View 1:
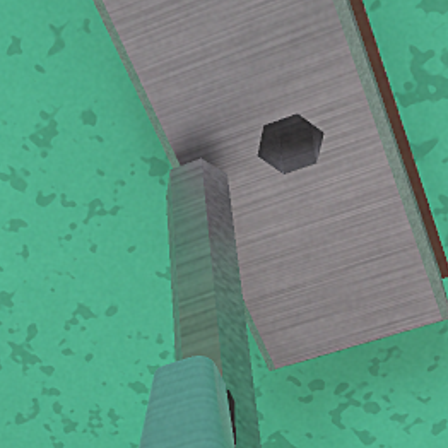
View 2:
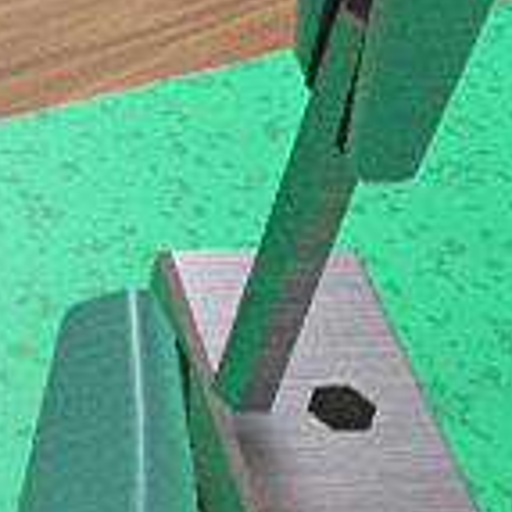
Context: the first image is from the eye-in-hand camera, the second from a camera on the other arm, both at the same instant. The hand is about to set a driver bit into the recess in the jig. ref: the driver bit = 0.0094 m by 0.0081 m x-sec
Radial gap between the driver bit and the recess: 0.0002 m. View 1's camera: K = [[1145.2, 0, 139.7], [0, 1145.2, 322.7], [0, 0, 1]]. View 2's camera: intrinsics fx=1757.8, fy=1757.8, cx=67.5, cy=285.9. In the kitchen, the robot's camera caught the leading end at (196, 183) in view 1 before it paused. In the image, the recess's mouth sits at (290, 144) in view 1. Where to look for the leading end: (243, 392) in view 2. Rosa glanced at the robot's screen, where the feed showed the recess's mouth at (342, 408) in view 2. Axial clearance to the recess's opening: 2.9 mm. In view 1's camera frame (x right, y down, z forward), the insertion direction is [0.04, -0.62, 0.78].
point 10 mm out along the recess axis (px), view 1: (295, 182)
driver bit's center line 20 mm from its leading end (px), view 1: (204, 275)
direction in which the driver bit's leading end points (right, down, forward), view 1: [-0.02, -0.69, 0.73]
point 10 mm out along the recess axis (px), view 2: (359, 351)
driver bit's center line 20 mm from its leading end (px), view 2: (282, 284)
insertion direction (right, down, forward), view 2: [-0.12, 0.76, 0.64]
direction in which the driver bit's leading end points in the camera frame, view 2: [-0.16, 0.69, 0.70]
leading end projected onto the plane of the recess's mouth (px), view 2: (239, 408)
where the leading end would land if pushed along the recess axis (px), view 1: (196, 172)
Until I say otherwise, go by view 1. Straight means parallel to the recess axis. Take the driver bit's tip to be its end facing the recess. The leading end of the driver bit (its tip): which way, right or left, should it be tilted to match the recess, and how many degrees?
Right, 3°
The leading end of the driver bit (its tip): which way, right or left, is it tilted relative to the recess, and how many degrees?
Left, 3°
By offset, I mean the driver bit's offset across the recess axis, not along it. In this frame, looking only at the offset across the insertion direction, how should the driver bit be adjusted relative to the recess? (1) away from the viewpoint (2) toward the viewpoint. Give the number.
2
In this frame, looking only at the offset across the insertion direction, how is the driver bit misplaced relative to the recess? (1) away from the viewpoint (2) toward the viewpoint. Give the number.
1
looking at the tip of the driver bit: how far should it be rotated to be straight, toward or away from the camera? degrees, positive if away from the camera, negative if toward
+5°
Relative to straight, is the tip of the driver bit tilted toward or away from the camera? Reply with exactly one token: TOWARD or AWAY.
TOWARD
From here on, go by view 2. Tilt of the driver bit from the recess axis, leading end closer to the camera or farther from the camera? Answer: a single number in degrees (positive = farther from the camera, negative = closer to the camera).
+5
